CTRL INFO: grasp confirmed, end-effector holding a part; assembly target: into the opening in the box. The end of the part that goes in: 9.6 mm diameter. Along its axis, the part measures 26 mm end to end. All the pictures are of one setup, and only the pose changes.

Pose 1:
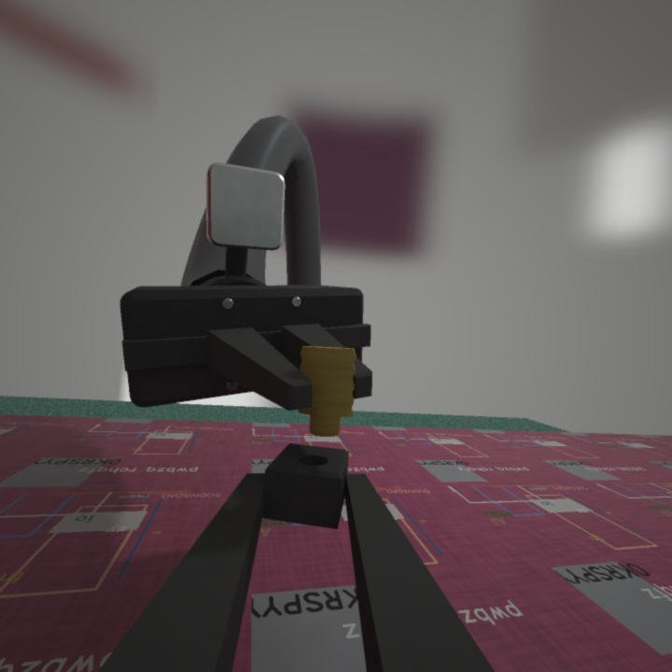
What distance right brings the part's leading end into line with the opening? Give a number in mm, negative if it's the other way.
-3.2

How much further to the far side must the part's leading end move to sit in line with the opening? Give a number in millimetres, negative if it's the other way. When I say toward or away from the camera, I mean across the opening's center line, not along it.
6.6

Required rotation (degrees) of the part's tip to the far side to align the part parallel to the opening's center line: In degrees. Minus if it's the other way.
-2
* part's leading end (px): (324, 432)
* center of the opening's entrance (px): (312, 459)
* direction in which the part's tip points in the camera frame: [-0.04, 1.00, 0.01]

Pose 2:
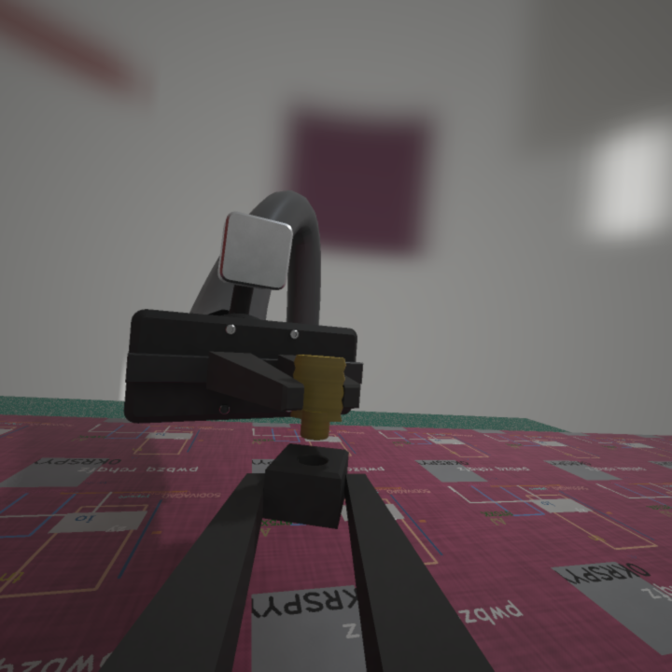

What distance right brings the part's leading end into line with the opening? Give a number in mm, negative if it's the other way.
0.0

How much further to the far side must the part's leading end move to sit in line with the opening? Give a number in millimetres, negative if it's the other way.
0.0

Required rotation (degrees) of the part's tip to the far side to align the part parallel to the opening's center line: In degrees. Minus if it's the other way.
0
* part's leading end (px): (314, 436)
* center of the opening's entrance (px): (312, 459)
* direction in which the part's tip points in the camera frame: [-0.07, 1.00, -0.02]

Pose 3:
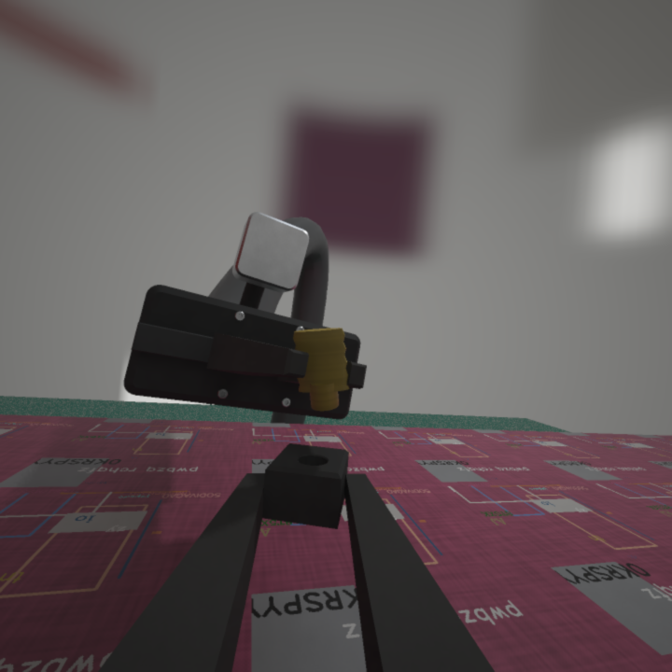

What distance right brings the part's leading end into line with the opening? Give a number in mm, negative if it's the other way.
-2.9

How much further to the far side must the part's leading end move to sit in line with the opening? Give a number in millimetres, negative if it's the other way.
-3.8

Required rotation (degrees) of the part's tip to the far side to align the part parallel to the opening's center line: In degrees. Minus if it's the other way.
-9
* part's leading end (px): (325, 406)
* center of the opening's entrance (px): (312, 459)
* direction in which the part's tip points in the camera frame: [0.08, 0.99, 0.14]

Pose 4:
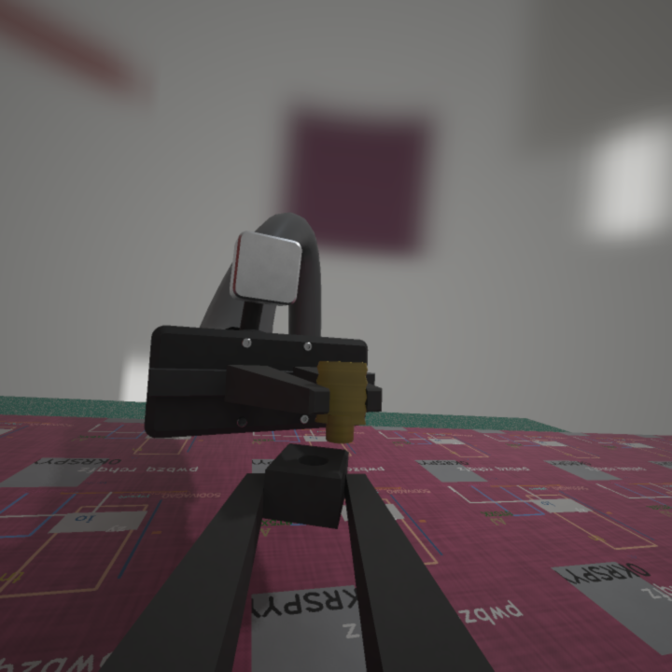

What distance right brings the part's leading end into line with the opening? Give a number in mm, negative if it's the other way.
-8.5

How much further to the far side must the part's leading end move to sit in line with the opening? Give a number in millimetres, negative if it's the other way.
-2.5

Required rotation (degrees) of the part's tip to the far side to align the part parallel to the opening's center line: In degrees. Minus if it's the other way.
3
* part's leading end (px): (339, 440)
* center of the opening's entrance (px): (312, 459)
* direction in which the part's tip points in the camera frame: [-0.04, 1.00, -0.07]

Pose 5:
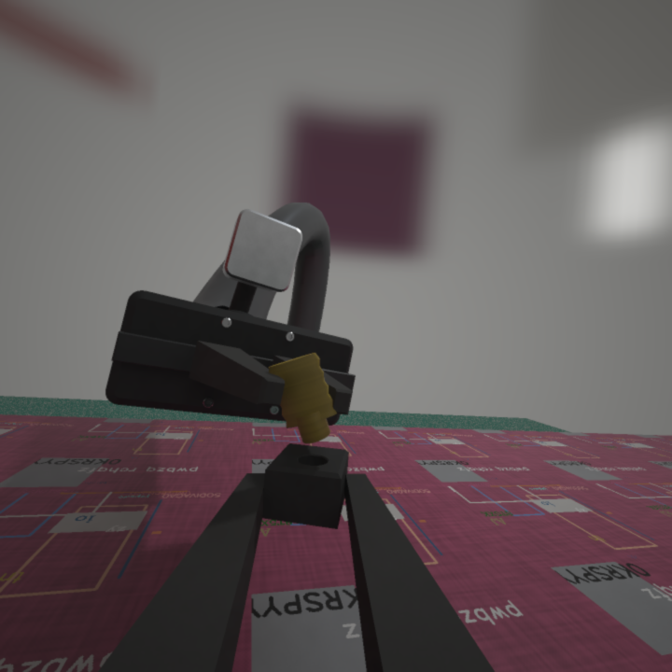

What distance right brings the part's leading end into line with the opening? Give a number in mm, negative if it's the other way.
-0.8

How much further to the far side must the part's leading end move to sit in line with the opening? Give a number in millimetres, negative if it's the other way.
2.2

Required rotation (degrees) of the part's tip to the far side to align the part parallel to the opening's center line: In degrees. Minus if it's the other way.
-2
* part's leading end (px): (316, 437)
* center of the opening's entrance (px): (312, 459)
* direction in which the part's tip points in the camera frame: [0.30, 0.95, 0.03]

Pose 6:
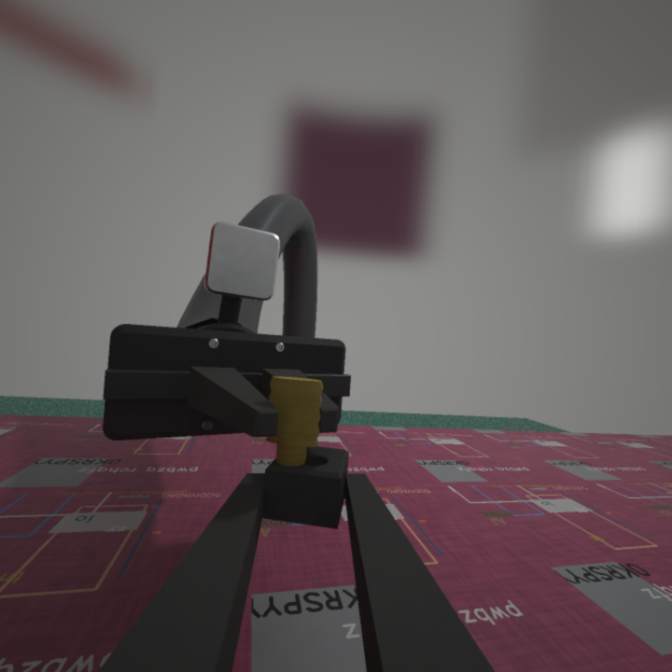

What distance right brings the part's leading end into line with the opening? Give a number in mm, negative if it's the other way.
7.1

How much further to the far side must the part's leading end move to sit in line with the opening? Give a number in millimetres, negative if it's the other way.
2.5

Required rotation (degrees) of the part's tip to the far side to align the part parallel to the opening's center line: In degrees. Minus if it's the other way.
0
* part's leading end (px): (290, 460)
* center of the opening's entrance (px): (312, 459)
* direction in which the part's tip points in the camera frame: [-0.07, 1.00, -0.02]

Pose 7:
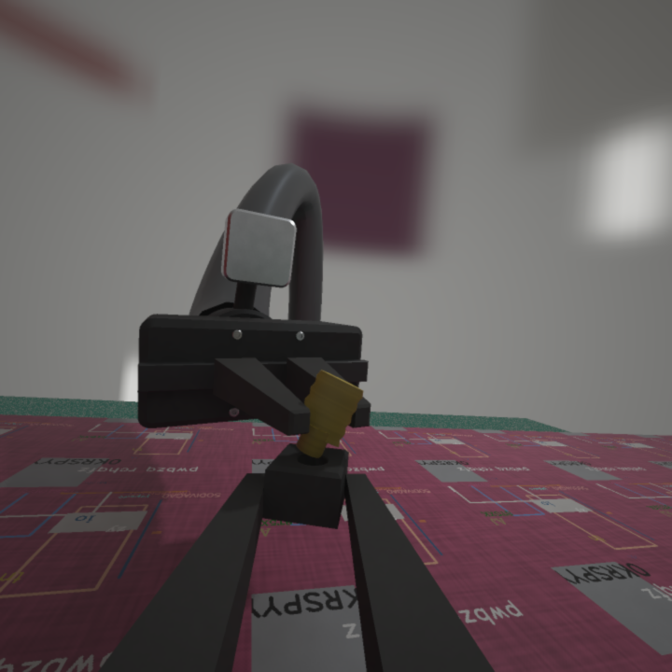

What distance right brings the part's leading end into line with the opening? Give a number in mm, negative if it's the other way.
1.7

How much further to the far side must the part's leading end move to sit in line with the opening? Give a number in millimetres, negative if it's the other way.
-3.3

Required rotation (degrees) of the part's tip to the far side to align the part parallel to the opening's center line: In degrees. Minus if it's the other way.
0
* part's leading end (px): (308, 450)
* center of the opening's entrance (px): (312, 459)
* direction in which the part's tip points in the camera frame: [-0.43, 0.90, -0.04]

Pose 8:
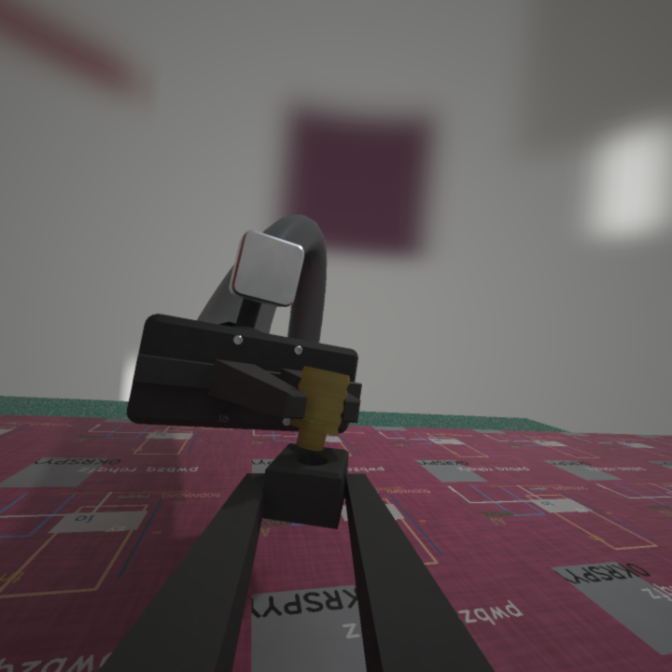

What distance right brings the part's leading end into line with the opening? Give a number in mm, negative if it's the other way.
1.4

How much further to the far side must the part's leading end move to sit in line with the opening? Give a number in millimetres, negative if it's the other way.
-3.3

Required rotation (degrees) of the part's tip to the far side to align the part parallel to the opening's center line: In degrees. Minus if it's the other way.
8
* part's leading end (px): (309, 447)
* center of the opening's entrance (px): (312, 459)
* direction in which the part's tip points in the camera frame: [-0.22, 0.96, -0.15]
